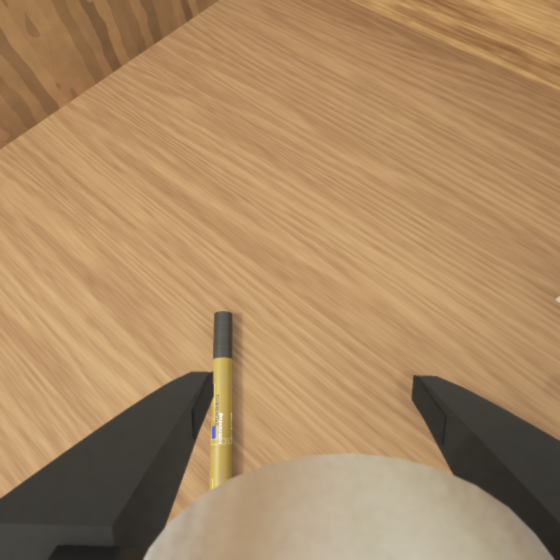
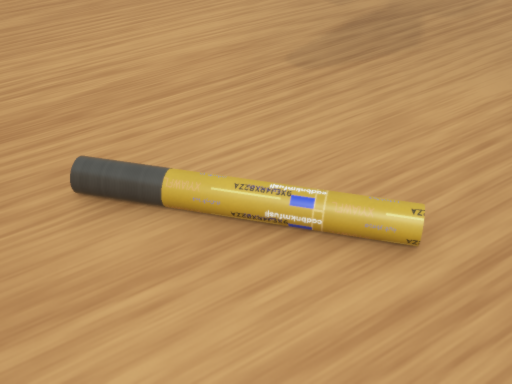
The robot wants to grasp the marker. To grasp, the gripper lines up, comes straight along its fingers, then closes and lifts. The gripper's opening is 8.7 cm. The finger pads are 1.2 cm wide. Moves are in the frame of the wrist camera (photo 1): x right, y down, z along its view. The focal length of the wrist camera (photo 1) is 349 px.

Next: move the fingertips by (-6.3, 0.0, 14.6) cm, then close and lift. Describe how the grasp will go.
It's held firmly, and lifts cleanly.
